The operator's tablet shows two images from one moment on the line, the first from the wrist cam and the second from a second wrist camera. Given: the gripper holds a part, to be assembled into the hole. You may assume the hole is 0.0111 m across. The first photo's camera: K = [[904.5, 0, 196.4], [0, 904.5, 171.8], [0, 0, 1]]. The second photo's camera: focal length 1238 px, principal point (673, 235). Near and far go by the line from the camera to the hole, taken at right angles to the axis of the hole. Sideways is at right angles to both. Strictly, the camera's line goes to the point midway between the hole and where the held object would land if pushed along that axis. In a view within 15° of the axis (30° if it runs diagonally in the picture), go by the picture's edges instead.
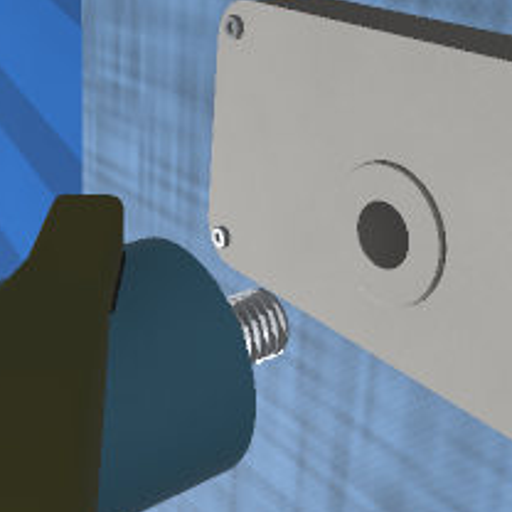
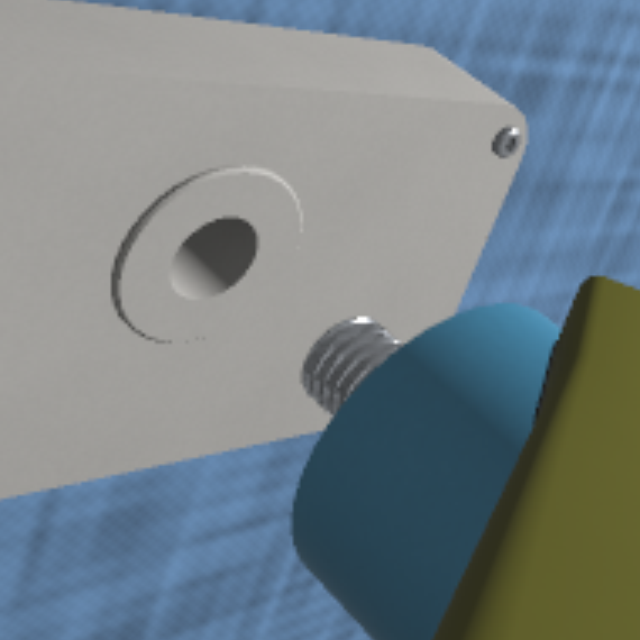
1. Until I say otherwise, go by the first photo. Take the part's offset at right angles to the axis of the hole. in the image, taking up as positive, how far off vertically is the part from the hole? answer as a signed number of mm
-7.3 mm
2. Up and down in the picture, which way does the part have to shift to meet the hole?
Up
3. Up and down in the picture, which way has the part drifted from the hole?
Down
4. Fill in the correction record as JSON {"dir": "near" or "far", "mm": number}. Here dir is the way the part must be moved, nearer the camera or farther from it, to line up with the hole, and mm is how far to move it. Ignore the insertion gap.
{"dir": "far", "mm": 1.0}
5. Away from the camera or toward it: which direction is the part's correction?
Away from the camera.
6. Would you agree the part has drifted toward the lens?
Yes
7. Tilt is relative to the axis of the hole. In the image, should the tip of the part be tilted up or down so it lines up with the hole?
down
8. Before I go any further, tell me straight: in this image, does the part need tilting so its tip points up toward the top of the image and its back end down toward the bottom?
No
